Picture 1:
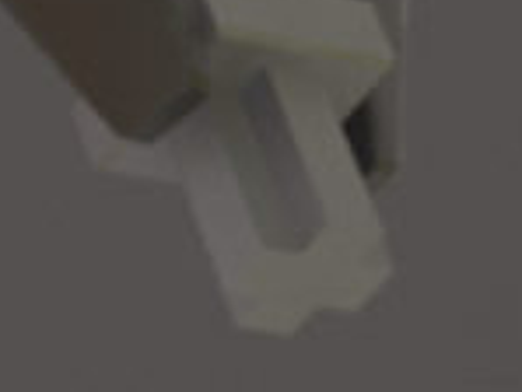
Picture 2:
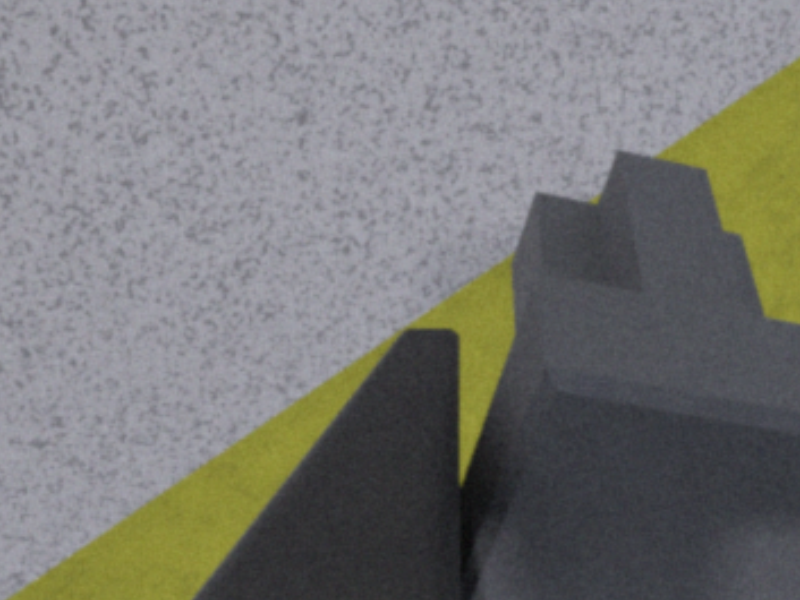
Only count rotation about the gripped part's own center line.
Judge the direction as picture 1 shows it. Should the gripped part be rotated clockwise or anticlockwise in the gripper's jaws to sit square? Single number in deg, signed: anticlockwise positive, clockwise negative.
-13.6
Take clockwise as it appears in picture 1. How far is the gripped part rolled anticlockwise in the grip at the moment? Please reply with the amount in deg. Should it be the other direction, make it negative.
13.6
